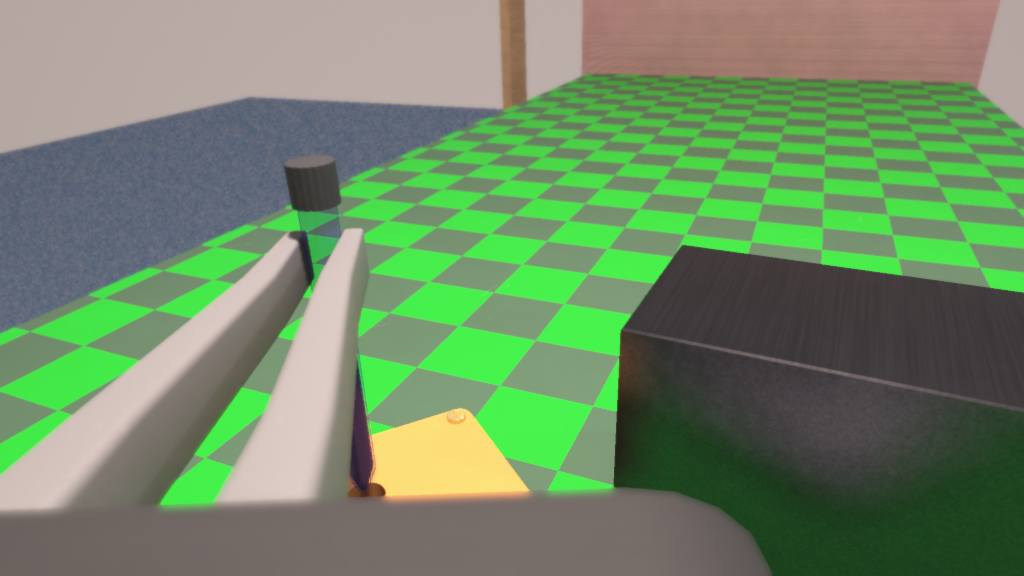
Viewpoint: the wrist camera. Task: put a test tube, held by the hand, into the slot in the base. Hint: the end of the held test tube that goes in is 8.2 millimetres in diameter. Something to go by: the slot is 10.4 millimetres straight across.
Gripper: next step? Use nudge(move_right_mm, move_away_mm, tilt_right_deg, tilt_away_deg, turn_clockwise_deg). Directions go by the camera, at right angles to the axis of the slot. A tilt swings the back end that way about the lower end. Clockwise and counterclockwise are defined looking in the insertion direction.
nudge(0.3, 0.2, 0, 0, 0)
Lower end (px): [363, 490]
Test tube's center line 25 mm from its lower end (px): [350, 411]
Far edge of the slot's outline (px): [363, 483]
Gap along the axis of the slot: 2.1 mm
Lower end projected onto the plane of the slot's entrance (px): [364, 496]
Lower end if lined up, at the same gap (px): [364, 489]
